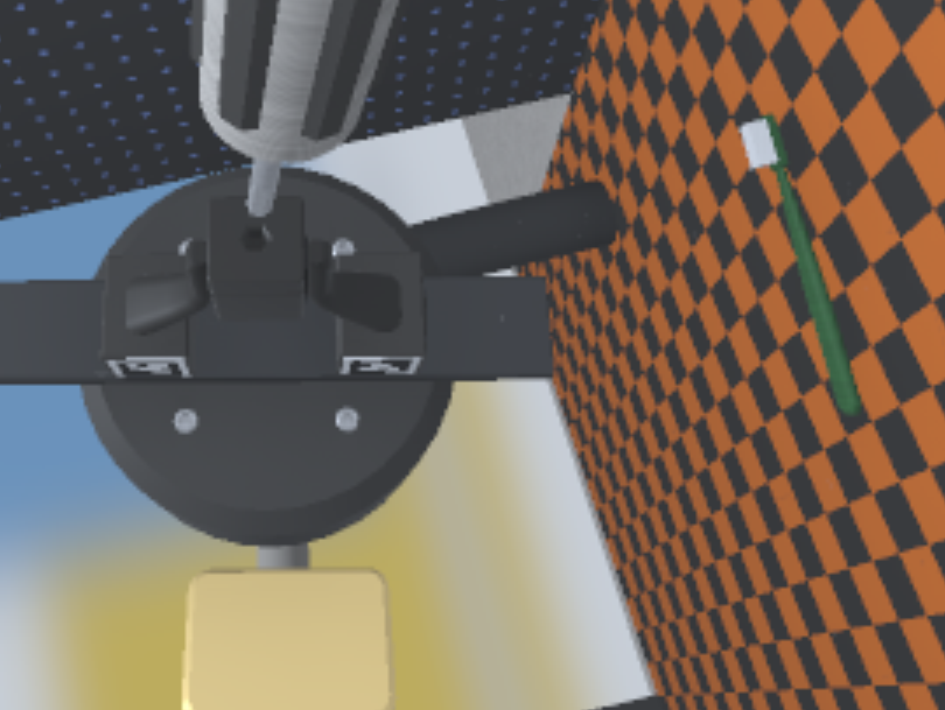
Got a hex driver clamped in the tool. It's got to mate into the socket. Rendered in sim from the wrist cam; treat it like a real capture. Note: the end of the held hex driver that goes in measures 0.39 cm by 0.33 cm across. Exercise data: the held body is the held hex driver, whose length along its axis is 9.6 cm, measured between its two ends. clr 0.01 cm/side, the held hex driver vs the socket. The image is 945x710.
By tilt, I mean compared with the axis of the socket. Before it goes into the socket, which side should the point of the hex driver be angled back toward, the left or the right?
It should be angled back toward the right.
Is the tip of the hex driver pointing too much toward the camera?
Yes
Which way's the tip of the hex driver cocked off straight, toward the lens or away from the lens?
Toward
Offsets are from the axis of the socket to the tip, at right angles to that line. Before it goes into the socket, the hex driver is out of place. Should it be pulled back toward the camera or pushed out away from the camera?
Pulled back
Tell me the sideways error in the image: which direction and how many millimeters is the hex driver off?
Right, 1.0 mm
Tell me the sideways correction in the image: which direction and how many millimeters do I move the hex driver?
Left, 1.0 mm
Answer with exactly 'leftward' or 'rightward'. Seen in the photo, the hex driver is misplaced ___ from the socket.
rightward
